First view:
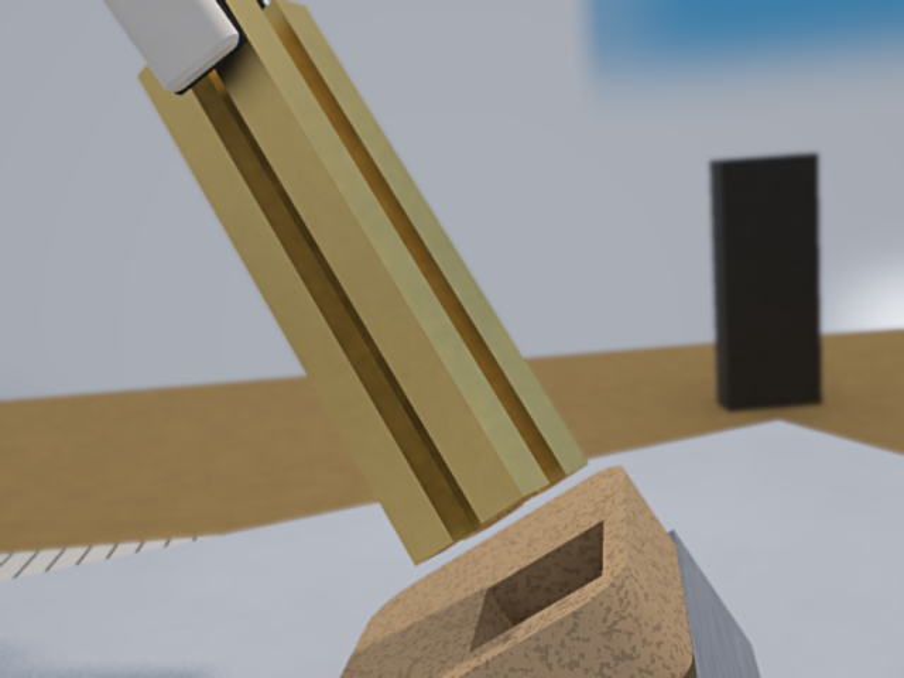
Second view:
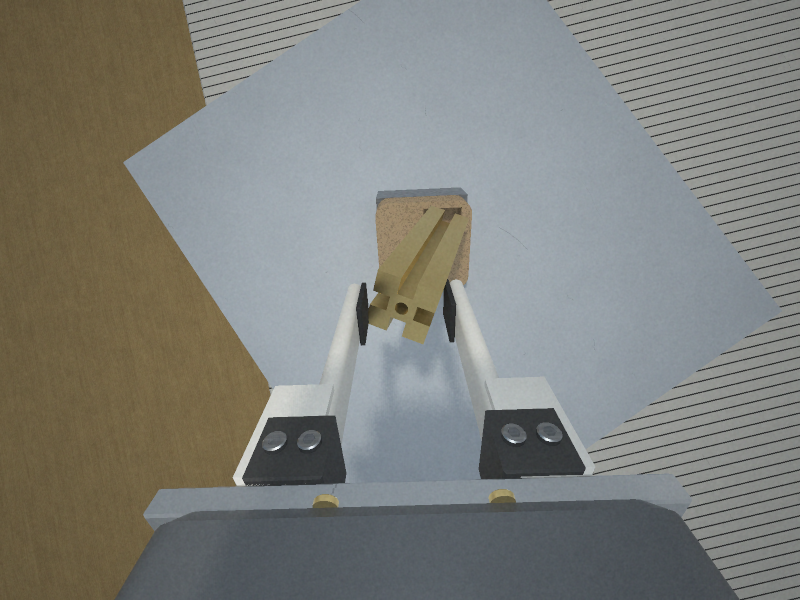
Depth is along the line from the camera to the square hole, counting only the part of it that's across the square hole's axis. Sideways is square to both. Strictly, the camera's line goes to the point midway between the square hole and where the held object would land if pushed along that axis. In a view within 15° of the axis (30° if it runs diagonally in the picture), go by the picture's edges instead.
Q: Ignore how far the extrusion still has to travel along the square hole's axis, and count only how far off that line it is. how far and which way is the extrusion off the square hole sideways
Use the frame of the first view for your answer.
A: 2 mm right
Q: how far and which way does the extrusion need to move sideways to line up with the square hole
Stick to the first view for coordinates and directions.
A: 2 mm left
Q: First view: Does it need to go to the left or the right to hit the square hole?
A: left
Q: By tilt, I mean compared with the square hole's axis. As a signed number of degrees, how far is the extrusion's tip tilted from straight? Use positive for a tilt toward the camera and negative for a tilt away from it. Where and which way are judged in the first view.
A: +15°
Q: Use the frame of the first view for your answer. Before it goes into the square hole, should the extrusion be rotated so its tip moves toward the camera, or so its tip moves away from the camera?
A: It should be rotated so its tip moves away from the camera.
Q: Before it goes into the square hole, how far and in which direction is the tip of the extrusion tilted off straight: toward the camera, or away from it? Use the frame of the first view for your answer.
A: 15° toward the camera
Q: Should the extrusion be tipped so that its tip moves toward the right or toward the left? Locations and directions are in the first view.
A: Its tip should move toward the right.
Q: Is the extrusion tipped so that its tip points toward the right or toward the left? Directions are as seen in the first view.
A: Its tip points toward the left.
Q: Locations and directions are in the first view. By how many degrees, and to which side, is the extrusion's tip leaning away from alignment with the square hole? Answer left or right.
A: 4 degrees, left
